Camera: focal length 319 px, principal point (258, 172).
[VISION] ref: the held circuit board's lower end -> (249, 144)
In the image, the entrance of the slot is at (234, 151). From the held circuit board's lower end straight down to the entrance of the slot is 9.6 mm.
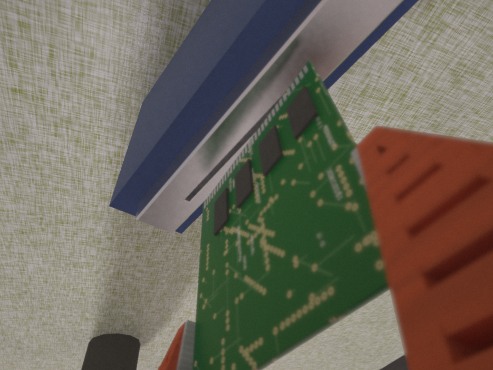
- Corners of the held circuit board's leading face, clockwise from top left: (305, 63), (310, 66), (208, 202), (204, 201)
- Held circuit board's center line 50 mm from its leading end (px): (263, 278)
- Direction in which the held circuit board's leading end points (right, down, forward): [-0.08, -0.65, 0.75]
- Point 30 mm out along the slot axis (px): (239, 211)
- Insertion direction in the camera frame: [-0.11, -0.67, 0.74]
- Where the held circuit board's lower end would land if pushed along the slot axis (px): (247, 128)

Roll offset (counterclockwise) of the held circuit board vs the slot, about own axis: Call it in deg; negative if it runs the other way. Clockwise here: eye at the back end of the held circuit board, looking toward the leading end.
7.4

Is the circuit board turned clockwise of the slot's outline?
No.

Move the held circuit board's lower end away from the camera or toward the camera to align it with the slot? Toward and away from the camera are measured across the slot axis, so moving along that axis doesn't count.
Away

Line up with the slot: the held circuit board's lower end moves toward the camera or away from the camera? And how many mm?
Away, 9.8 mm

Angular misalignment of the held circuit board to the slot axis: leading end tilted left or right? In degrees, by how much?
Right, 1.2°
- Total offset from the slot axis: 11.3 mm
